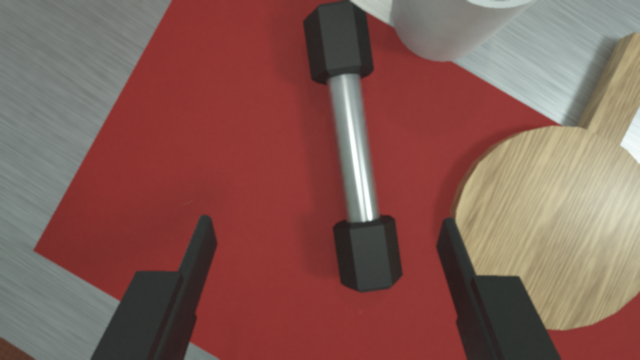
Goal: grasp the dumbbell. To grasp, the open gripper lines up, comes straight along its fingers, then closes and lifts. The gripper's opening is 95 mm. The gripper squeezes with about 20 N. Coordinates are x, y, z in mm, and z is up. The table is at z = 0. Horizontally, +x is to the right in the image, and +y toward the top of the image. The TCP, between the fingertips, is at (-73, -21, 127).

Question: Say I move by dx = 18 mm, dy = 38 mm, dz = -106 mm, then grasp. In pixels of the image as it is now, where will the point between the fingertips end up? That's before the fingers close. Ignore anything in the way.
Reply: (352, 152)

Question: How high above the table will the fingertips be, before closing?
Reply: 20 mm

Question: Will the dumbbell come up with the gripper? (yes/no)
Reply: yes
